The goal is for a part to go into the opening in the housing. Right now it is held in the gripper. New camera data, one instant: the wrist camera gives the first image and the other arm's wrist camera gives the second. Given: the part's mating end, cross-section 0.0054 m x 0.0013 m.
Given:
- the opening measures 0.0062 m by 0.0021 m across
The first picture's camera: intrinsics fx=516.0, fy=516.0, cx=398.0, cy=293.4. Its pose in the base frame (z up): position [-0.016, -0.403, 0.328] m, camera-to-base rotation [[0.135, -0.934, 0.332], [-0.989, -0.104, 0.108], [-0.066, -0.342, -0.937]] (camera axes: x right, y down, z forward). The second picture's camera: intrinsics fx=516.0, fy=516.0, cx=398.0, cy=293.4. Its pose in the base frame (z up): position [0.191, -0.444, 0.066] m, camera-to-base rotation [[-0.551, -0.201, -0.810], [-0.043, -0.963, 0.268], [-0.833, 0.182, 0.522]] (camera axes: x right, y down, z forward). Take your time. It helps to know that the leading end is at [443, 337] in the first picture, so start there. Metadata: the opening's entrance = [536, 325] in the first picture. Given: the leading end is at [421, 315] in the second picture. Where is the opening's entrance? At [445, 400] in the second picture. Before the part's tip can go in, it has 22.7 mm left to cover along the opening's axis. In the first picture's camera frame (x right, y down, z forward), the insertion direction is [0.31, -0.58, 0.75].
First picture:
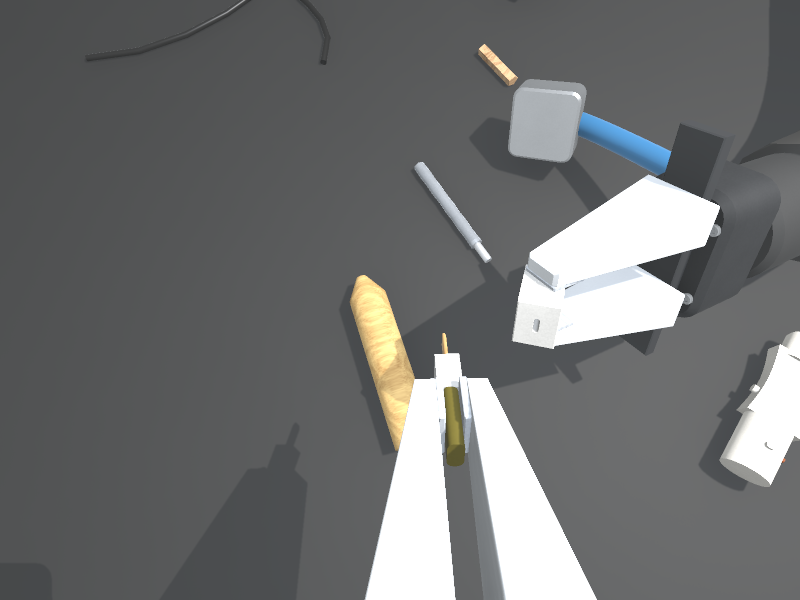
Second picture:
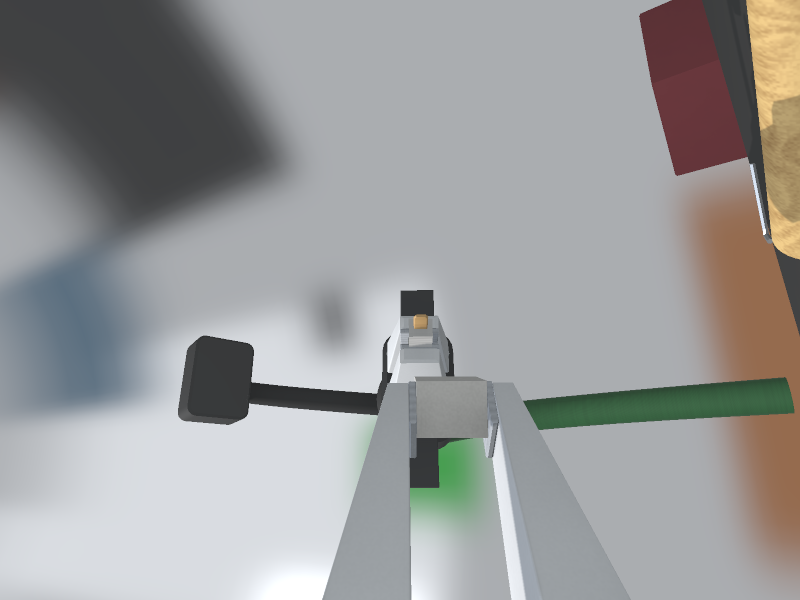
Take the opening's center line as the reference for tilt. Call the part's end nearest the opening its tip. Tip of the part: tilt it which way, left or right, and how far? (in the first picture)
18° to the right

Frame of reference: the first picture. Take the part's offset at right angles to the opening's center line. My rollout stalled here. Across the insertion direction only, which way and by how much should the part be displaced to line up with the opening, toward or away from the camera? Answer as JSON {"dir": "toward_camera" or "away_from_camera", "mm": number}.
{"dir": "away_from_camera", "mm": 4}

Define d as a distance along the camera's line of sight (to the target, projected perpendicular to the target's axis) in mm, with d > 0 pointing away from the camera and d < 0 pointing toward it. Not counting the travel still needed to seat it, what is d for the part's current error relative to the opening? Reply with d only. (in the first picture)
-4

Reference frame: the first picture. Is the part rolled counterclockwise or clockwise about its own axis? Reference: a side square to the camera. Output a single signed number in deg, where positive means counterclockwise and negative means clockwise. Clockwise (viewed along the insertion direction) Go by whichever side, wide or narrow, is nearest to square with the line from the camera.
-6
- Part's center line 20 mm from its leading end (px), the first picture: [448, 381]
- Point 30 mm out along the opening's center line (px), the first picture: [525, 385]
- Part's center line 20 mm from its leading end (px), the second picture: [420, 333]
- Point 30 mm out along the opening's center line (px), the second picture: [439, 392]
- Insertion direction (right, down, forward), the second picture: [-0.01, -0.11, -0.99]
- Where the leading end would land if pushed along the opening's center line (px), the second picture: [423, 311]
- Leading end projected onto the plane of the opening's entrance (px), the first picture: [458, 297]
